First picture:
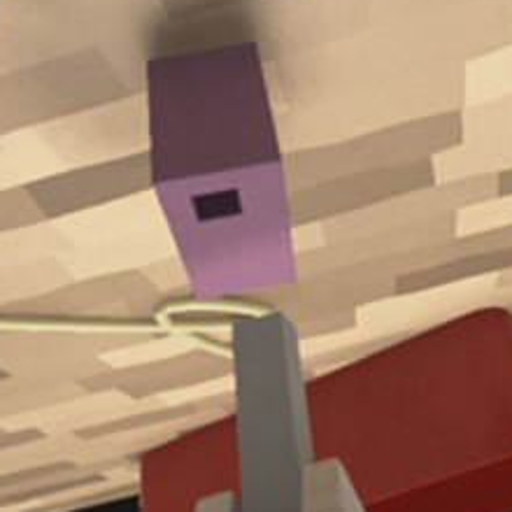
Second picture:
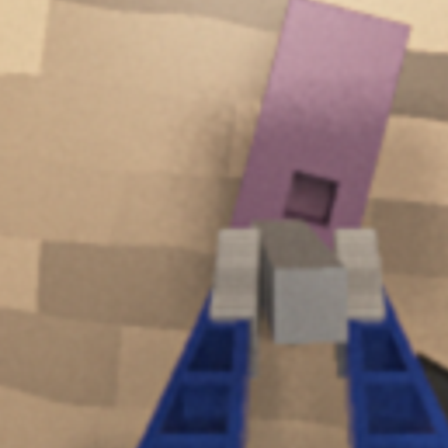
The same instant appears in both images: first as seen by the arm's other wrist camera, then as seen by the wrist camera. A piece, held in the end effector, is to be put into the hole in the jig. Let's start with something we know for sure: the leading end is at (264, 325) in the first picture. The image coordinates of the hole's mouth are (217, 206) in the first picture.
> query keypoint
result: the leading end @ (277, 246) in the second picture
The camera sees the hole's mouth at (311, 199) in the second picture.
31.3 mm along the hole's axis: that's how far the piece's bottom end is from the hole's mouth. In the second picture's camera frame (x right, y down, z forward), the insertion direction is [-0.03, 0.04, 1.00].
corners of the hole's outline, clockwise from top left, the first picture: (191, 197), (236, 188), (242, 214), (199, 222)
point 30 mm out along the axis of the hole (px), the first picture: (233, 337)
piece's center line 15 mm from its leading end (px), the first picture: (273, 414)
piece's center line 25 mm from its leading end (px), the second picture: (291, 270)
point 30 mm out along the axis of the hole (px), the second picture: (317, 223)
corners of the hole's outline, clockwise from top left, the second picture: (294, 171), (339, 182), (327, 227), (282, 216)
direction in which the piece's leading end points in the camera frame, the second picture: [-0.11, 0.09, 0.99]
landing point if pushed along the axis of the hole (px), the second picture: (276, 217)
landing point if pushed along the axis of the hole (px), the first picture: (242, 186)

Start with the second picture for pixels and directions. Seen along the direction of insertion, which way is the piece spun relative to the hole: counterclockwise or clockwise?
It's spun counterclockwise.

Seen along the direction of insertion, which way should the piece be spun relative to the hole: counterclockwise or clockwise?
It should be spun clockwise.

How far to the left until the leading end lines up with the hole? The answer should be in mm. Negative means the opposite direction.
-7.4

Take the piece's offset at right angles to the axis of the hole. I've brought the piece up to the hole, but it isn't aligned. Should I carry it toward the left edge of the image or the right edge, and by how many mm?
The right edge, 7.4 mm

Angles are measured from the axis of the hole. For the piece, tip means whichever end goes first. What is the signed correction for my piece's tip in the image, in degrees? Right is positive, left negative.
5°

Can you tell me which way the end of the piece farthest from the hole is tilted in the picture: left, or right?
Right

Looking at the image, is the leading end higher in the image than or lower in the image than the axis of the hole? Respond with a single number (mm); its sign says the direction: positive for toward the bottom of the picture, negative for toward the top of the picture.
+3.8

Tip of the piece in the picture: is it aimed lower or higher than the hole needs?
lower

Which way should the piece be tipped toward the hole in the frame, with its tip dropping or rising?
rising
